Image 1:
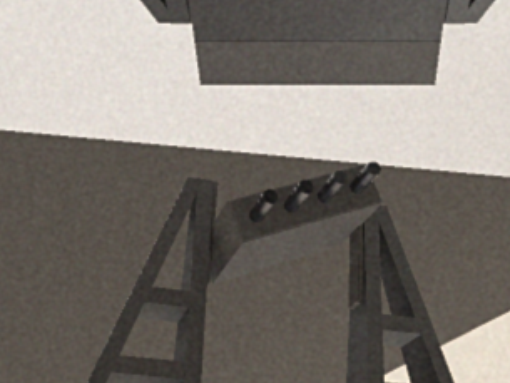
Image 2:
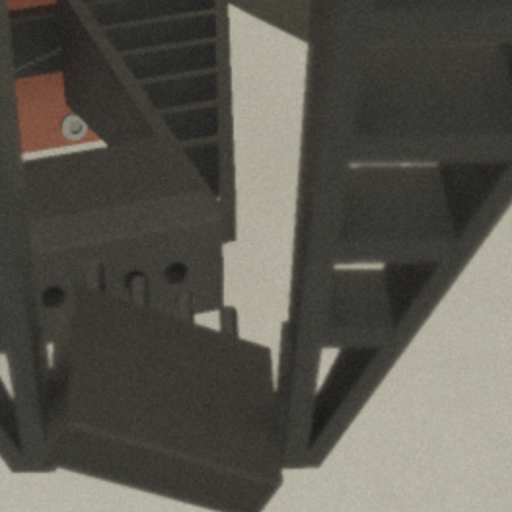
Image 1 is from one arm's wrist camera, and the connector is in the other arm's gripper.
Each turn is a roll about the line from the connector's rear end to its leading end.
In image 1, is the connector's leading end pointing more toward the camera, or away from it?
Toward

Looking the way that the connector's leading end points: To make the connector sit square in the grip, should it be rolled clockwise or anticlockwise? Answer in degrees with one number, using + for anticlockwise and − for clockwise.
23.9
